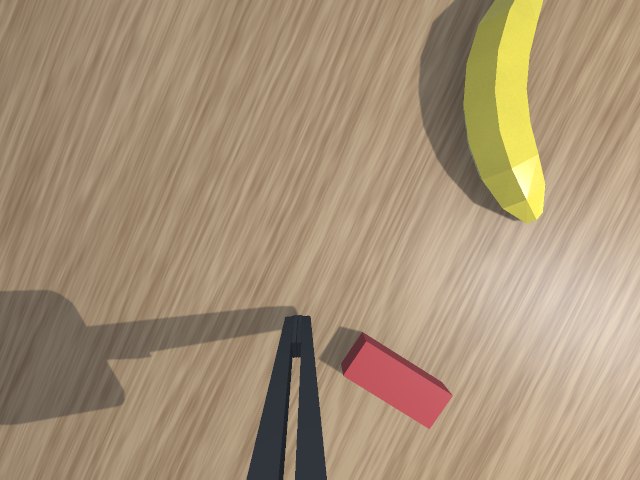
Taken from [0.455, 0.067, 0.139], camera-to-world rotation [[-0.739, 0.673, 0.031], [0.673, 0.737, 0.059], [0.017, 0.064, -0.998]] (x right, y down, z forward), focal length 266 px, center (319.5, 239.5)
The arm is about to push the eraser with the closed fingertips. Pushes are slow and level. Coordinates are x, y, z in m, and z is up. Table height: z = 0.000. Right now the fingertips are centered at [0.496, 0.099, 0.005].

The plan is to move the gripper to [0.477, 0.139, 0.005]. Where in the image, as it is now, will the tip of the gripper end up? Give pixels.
[377, 354]

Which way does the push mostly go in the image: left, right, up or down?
right

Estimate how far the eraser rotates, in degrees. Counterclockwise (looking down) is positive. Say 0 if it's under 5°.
-7

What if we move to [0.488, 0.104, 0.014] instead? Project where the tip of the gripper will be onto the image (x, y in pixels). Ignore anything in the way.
[315, 324]
